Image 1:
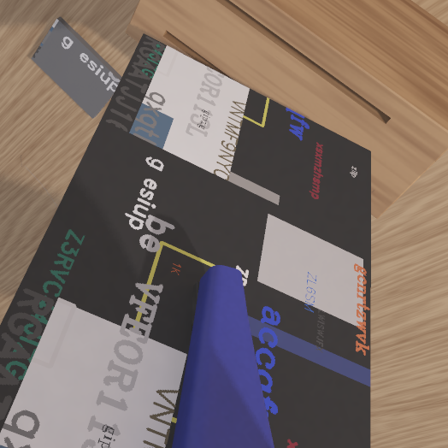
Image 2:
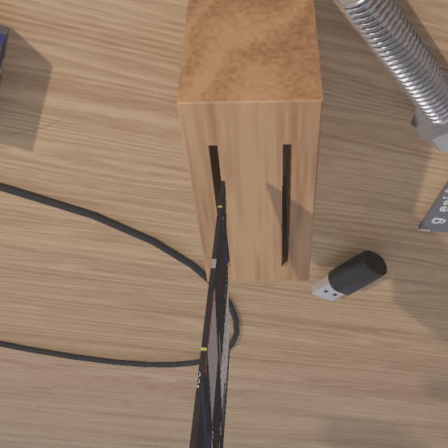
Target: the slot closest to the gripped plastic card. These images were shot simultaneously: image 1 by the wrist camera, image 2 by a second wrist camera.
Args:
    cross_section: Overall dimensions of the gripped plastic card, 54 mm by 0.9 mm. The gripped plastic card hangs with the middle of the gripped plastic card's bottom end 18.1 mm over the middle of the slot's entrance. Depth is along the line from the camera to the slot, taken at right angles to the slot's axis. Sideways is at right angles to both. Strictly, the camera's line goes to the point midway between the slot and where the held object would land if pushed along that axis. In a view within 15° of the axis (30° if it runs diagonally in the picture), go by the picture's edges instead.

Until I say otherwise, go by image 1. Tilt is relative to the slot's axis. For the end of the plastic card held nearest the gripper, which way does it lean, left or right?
right
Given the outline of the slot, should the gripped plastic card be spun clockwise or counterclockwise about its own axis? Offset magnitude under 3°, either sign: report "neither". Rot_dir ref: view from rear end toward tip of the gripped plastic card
neither
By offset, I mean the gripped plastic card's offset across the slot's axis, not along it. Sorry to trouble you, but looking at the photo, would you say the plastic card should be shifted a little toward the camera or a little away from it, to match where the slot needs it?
toward
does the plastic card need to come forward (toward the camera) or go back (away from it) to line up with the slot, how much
forward, 2 mm
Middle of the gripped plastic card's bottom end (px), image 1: (260, 95)
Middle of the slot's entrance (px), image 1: (289, 48)
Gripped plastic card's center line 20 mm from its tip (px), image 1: (247, 158)
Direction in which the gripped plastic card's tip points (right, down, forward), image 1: [0.15, -0.64, 0.75]
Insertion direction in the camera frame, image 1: [0.41, -0.49, 0.76]
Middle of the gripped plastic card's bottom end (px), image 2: (226, 270)
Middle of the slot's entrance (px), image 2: (220, 213)
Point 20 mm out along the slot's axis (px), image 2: (217, 281)
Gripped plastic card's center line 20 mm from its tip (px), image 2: (220, 334)
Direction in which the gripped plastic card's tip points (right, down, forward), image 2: [0.02, -0.54, 0.84]
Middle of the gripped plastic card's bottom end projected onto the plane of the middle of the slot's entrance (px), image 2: (228, 209)
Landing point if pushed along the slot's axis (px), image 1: (291, 60)
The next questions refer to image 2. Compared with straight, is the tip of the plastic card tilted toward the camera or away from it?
The tip is tilted 17° away from the camera.
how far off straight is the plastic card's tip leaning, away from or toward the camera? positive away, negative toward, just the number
+17°
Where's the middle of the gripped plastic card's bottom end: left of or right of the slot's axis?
Right
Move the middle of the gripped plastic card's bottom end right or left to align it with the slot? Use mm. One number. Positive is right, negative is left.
-2
